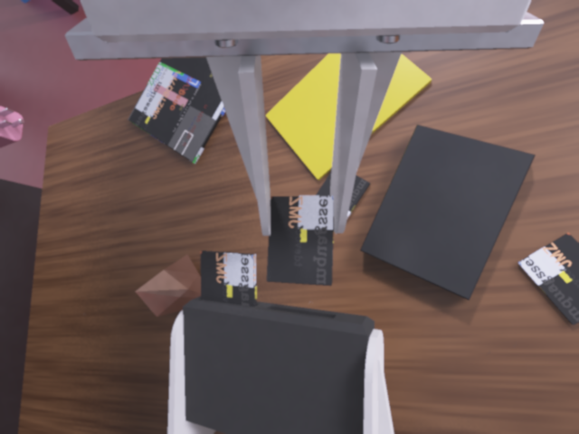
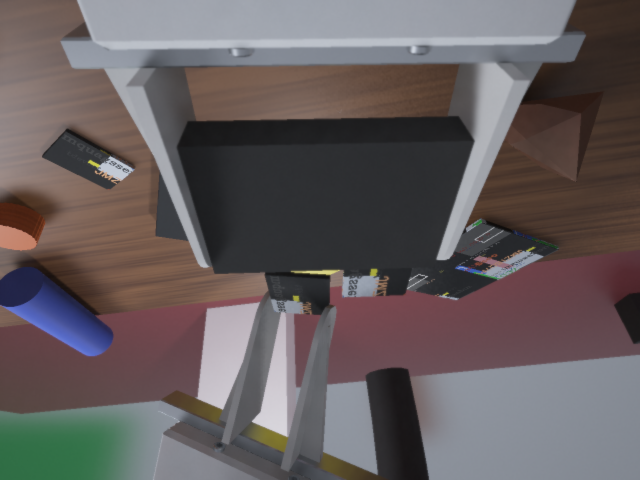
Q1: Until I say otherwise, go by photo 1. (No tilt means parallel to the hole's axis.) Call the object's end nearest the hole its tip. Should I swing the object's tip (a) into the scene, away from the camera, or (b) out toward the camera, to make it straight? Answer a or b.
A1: a
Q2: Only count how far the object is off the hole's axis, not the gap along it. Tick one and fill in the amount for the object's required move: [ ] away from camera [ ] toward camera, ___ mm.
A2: Toward camera, 3 mm
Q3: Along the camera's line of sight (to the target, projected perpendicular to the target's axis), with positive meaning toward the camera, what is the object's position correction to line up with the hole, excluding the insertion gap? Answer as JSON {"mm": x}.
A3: {"mm": 3}
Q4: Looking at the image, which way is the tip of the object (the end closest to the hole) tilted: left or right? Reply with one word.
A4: left
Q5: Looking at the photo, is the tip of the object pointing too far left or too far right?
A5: It's pointing too far left.
